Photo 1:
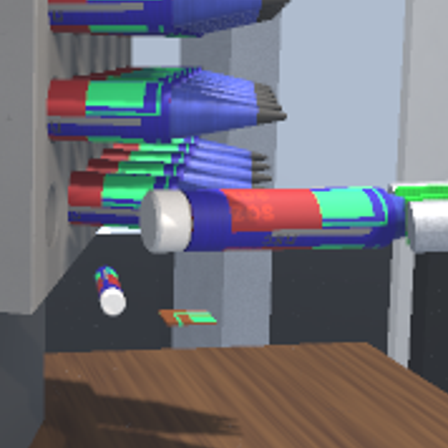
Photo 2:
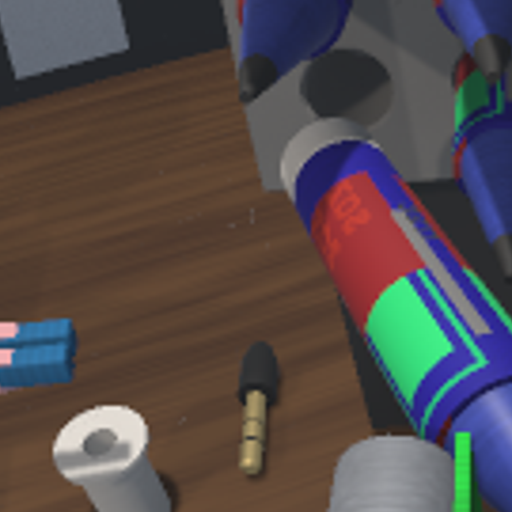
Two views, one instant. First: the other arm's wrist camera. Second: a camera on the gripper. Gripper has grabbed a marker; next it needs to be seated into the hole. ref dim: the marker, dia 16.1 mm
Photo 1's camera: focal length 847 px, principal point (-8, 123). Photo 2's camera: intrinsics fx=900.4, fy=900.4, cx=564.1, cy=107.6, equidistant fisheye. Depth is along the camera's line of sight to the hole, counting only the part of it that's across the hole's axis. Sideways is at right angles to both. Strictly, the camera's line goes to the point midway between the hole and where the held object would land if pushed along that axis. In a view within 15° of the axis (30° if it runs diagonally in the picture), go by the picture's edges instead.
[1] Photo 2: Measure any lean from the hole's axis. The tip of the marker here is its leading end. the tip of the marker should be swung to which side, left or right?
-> right
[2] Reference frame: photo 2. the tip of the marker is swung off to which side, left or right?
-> left
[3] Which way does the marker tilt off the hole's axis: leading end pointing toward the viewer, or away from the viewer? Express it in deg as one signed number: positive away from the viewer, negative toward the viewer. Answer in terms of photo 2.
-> 10
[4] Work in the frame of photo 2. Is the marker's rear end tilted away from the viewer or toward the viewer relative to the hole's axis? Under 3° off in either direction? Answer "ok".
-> Toward
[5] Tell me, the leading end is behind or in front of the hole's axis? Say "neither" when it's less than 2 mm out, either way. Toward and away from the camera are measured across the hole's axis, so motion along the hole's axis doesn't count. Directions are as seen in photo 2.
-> neither
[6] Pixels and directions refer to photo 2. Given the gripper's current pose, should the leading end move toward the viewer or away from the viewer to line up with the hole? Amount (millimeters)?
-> Away, 0.2 mm
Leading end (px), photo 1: (147, 221)
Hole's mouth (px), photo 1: (52, 215)
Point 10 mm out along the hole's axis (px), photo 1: (89, 218)
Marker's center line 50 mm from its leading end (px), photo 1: (329, 218)
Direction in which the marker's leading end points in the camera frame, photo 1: [-0.99, 0.00, -0.14]
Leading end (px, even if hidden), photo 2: (327, 161)
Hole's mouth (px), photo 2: (348, 92)
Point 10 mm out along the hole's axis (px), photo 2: (340, 117)
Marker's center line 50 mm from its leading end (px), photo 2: (450, 352)
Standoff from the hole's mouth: 25.1 mm
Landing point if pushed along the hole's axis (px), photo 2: (347, 90)
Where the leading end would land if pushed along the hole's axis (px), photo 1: (52, 215)
